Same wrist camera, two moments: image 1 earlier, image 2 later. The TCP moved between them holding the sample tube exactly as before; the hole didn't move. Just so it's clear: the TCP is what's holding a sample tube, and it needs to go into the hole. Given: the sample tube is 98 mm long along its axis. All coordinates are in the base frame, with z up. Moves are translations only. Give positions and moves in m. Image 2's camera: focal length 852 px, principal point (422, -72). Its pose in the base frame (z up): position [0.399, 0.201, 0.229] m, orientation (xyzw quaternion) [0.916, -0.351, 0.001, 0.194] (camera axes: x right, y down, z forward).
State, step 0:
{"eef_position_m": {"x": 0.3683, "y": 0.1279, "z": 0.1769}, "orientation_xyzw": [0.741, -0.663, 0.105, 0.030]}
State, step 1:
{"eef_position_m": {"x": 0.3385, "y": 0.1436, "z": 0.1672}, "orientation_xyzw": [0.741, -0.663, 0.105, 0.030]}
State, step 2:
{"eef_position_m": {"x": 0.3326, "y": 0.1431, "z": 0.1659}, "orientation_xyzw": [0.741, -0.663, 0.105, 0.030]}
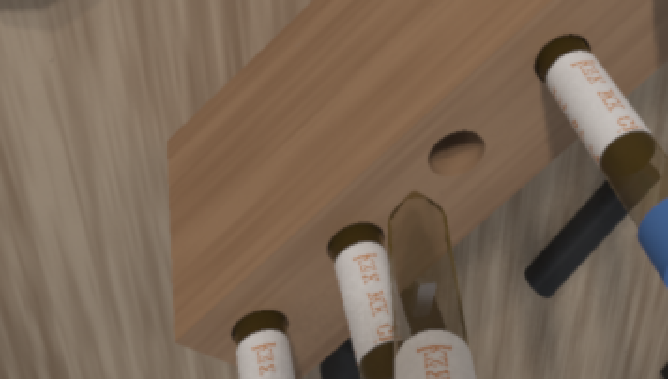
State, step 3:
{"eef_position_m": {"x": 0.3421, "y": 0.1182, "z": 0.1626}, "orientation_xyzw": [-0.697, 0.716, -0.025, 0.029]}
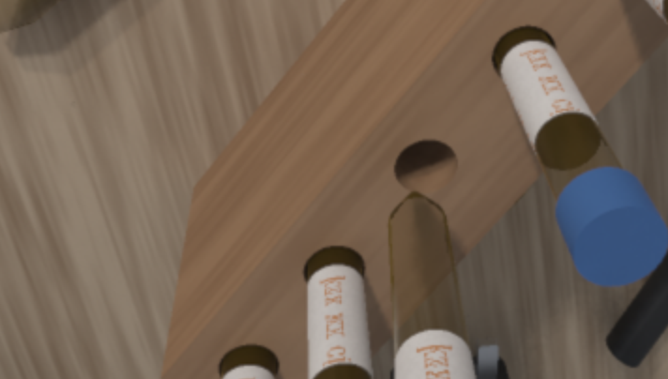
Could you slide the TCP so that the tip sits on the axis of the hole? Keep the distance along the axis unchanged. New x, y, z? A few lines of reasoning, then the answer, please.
Now at {"x": 0.3421, "y": 0.1182, "z": 0.1626}
Move by {"x": 0.0055, "y": 0.0021, "z": 0.0000}
x: 0.3421 + 0.0055 = 0.3476
y: 0.1182 + 0.0021 = 0.1203
z: 0.1626 + 0.0000 = 0.1626
Answer: {"x": 0.3476, "y": 0.1203, "z": 0.1626}
